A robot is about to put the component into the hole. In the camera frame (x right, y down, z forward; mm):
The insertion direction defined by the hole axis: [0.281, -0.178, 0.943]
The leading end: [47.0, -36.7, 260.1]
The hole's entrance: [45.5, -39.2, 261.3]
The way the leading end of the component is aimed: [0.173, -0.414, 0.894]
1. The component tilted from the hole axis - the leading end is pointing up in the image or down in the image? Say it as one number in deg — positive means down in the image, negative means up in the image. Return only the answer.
-14
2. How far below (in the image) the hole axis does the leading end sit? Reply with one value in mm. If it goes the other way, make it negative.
2.2
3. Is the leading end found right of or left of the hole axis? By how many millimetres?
right, 1.9 mm
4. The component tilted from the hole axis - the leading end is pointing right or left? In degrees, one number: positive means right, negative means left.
-6
